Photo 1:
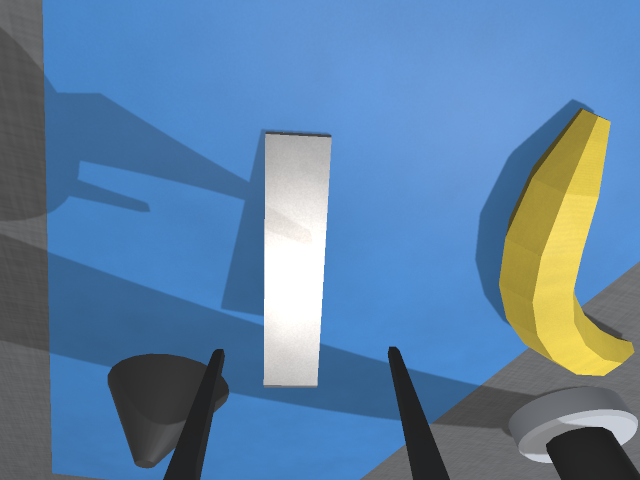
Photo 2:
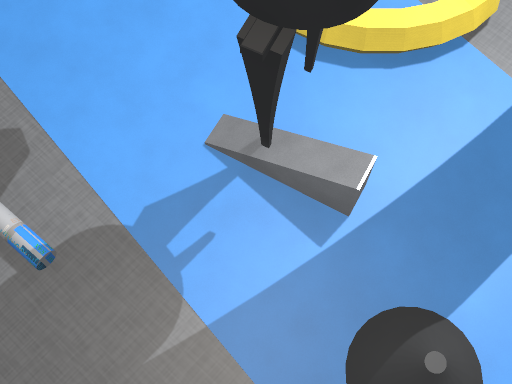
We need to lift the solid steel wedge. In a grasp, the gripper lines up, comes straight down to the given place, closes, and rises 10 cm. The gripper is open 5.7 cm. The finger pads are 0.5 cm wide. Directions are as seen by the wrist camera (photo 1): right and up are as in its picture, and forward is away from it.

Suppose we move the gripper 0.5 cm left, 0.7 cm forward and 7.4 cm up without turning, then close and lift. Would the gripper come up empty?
Yes.
